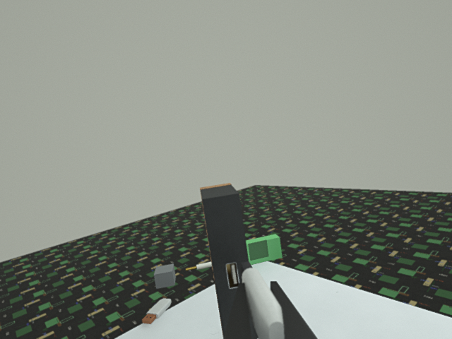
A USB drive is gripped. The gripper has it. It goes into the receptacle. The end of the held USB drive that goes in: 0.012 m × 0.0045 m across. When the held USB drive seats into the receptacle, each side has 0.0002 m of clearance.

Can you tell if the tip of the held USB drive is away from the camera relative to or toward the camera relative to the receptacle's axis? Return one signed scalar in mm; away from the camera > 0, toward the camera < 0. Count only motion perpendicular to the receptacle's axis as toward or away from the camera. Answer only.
-2.0

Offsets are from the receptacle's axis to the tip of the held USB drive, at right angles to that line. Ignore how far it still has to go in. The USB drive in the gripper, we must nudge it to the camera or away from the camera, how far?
Away from the camera, 2.0 mm.

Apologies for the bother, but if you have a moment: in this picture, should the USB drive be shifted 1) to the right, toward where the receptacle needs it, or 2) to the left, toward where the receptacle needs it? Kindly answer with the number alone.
2

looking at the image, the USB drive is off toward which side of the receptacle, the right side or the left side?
the right side

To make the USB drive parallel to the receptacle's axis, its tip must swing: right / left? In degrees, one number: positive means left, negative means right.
-2

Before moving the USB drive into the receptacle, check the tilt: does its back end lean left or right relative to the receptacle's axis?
right
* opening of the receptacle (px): (232, 275)
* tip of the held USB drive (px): (245, 274)
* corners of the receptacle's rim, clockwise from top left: (226, 264), (235, 262), (239, 286), (229, 288)
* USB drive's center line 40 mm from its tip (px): (270, 325)
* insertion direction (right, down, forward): [-0.11, -0.09, 0.99]
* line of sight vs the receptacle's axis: 26 degrees
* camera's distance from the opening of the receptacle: 15.2 cm
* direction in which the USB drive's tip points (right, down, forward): [-0.15, -0.07, 0.99]
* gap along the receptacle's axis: 7.3 mm
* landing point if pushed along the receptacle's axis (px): (242, 267)
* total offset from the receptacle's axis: 6.2 mm
